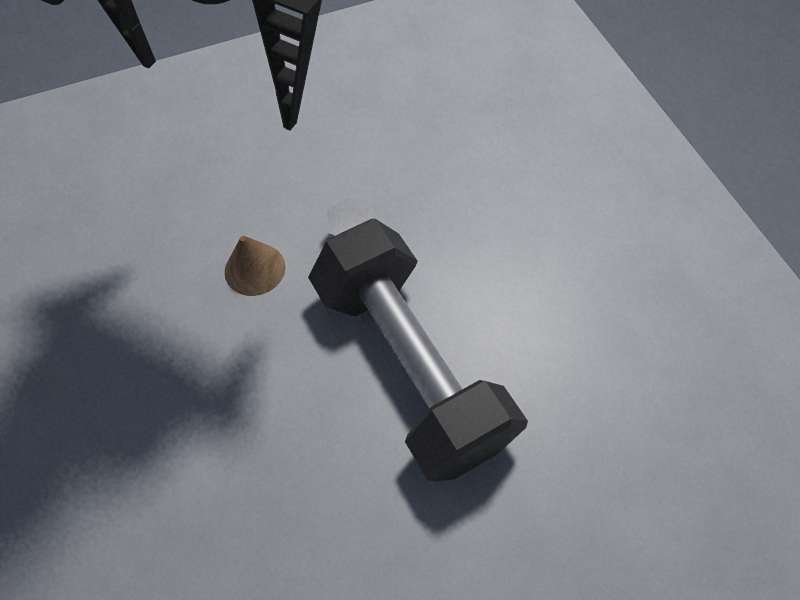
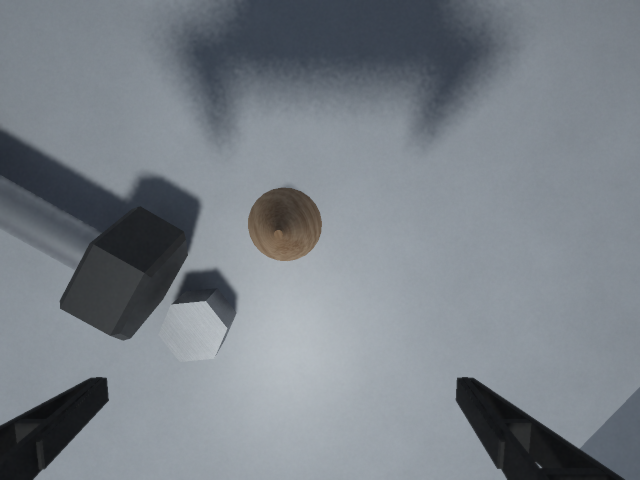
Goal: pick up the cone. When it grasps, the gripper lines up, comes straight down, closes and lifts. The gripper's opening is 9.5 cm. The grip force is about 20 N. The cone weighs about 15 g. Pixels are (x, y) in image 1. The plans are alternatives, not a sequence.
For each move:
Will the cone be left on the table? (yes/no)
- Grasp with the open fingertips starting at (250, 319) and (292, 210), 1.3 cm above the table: yes
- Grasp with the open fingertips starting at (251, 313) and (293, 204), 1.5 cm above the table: yes
